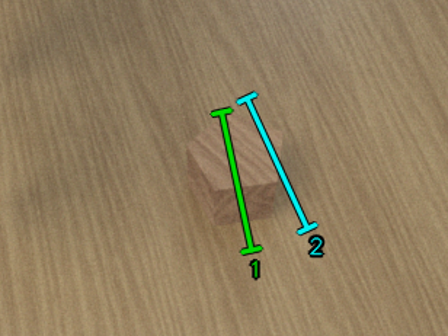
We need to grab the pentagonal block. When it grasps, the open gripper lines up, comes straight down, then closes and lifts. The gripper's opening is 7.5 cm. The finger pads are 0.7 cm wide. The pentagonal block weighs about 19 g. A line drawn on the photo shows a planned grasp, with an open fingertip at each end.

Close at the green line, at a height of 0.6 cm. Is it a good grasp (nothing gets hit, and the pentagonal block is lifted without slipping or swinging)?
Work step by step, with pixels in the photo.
Open fingertips: (221, 112) and (251, 250)
Way in: clear.
The fingers overlap it by 2.2 cm from their tips.
Width at the pads: 3.9 cm
Once gripped, the pads press on it head-on.
Weight: about 19 g
Center of mass: (236, 171), 0.3 cm horizontally from the middle of where it's gripped
The pads can hold that.
Answer: Yes
